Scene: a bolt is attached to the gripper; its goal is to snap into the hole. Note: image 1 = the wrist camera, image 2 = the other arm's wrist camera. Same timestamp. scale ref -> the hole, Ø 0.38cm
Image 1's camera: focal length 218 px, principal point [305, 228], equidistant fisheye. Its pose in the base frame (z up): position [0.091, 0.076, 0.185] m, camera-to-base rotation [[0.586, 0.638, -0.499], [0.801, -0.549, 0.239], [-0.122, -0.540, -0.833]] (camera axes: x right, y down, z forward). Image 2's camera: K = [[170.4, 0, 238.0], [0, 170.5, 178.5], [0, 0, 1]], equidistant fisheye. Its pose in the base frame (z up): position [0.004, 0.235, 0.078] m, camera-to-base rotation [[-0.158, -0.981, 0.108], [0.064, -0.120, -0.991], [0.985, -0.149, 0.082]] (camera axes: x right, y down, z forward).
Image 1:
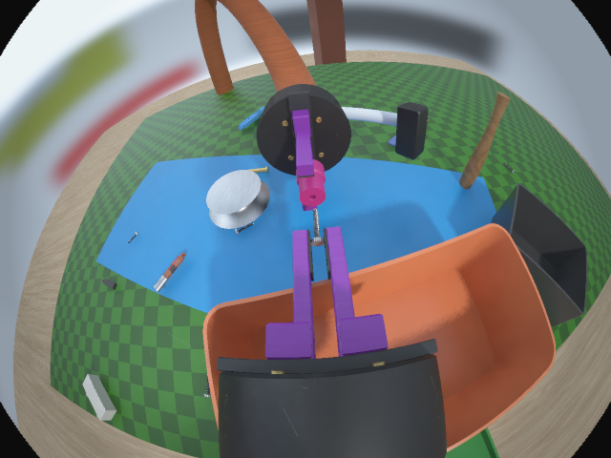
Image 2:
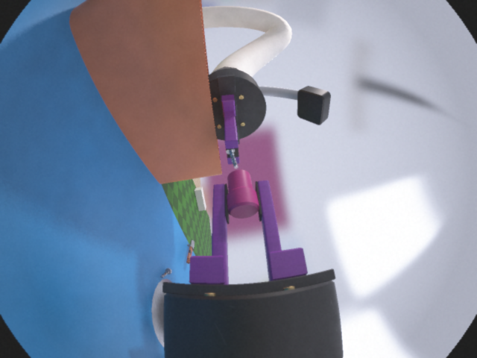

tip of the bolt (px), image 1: [315, 209]
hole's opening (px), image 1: [312, 197]
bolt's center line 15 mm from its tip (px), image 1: [317, 233]
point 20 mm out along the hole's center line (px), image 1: [314, 224]
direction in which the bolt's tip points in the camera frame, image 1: [-0.04, -0.88, 0.48]
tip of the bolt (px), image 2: [236, 167]
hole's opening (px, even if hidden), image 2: [238, 177]
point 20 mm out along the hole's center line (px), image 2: [235, 157]
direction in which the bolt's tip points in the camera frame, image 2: [0.24, 0.73, -0.64]
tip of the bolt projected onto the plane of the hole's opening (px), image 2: [237, 176]
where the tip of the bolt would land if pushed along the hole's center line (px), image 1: [314, 198]

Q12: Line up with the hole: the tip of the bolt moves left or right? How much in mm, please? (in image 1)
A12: left, 0.8 mm

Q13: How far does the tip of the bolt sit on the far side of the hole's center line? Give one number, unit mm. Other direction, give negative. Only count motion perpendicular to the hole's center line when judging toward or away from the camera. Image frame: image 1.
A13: 0.9

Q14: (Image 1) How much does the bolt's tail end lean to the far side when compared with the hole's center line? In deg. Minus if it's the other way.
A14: 8
